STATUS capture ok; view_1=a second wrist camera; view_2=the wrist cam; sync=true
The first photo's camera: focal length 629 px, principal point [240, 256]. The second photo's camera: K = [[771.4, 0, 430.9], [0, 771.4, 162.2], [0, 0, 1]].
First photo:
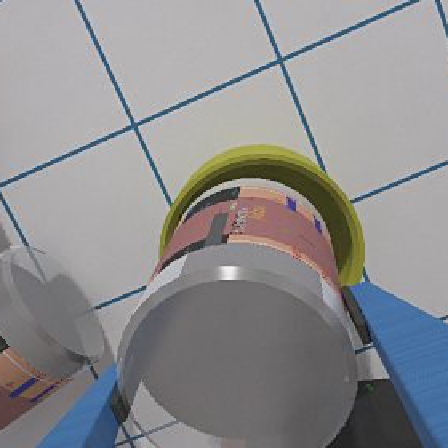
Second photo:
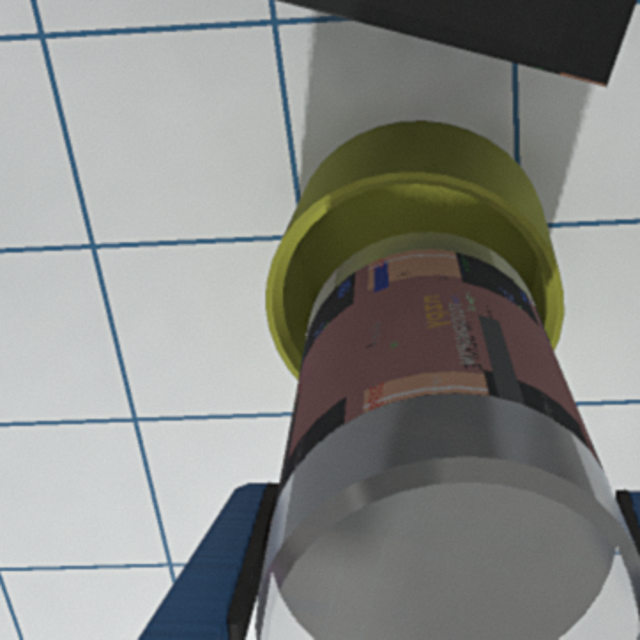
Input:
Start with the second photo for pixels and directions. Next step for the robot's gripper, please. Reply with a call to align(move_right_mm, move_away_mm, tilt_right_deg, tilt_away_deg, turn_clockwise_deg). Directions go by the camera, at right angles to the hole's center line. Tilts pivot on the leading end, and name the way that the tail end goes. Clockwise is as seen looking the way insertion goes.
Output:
align(-2.5, -3.1, -5, 5, 0)
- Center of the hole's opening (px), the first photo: [261, 257]
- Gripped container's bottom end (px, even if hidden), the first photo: [252, 253]
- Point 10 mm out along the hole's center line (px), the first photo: [262, 265]
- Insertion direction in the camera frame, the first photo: [0.01, -0.25, 0.97]
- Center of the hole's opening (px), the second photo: [414, 311]
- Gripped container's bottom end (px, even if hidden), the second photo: [423, 335]
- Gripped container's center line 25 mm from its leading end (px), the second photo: [430, 399]
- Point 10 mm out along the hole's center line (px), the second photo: [412, 336]
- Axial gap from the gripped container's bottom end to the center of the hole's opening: 4.6 mm
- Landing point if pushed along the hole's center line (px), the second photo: [424, 323]
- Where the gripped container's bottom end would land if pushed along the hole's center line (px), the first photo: [251, 250]

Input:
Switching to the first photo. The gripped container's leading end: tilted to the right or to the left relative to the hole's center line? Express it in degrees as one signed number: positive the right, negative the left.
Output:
3

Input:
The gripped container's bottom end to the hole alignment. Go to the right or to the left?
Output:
Right
